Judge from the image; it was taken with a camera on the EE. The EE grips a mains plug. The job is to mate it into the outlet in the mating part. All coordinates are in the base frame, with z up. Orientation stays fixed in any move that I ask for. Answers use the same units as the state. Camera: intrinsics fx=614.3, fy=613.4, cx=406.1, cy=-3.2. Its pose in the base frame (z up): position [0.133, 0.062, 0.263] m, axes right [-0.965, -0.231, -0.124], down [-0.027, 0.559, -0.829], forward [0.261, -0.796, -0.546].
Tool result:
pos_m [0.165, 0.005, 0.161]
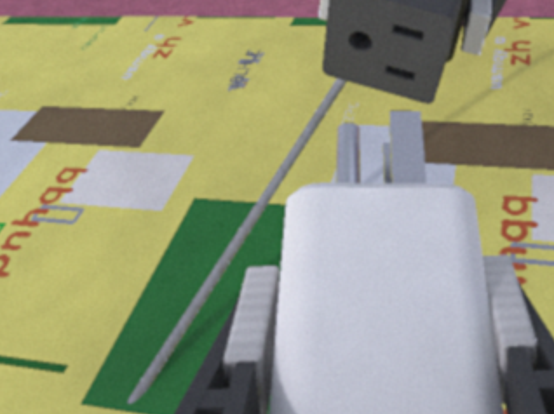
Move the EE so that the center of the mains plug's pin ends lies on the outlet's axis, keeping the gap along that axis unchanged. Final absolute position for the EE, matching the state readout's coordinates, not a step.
[0.170, 0.005, 0.164]

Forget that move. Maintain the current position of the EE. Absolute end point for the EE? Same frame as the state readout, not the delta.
[0.165, 0.005, 0.161]
